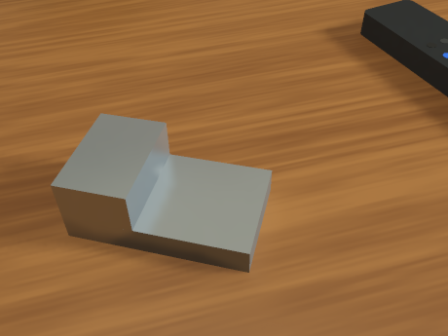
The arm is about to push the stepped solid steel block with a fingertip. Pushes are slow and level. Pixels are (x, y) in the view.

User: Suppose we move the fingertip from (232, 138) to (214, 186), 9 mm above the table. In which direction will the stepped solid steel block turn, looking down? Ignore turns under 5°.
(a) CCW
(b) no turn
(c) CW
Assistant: c
